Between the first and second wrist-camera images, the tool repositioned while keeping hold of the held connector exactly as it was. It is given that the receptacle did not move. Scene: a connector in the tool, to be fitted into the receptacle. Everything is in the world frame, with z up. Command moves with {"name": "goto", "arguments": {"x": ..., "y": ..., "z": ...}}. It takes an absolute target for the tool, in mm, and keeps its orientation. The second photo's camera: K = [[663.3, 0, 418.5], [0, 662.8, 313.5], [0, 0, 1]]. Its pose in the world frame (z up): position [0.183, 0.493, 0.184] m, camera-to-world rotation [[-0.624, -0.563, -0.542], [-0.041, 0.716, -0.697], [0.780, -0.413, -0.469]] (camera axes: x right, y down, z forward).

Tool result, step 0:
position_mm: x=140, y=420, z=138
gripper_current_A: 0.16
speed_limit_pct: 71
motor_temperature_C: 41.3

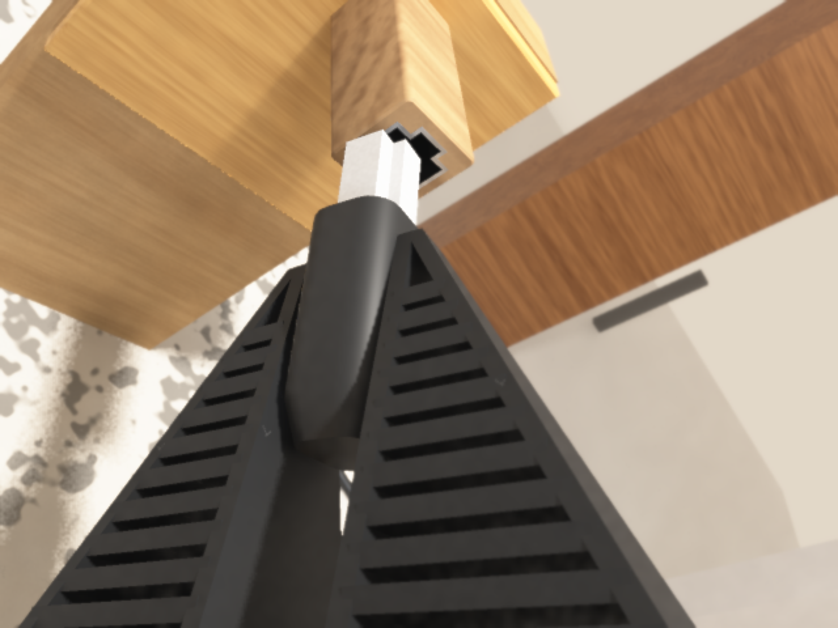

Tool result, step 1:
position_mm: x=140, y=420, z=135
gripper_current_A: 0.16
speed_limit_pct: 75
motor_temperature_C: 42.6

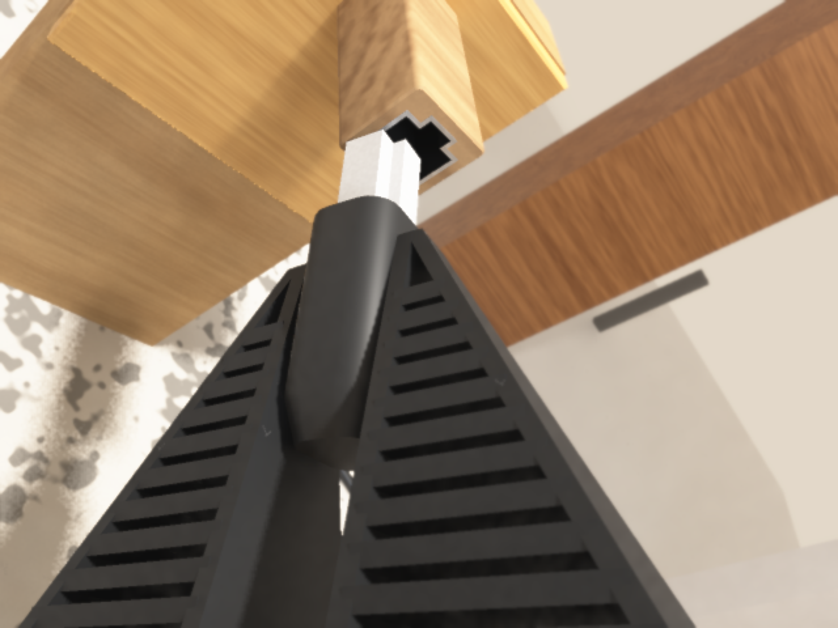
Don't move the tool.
{"name": "goto", "arguments": {"x": 140, "y": 420, "z": 135}}

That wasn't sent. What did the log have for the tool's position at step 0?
x=140, y=420, z=138

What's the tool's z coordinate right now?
135 mm
